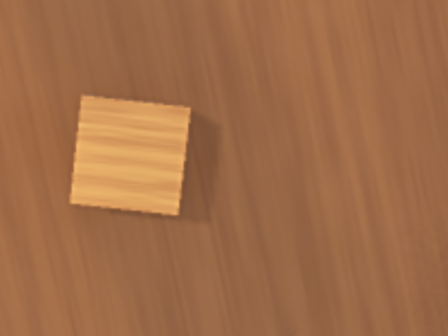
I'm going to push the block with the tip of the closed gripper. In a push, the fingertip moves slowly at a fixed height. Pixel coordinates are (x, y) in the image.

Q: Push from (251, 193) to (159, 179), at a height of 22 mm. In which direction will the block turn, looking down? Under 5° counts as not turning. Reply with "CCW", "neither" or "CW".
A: CW

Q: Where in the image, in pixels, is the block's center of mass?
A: (128, 152)
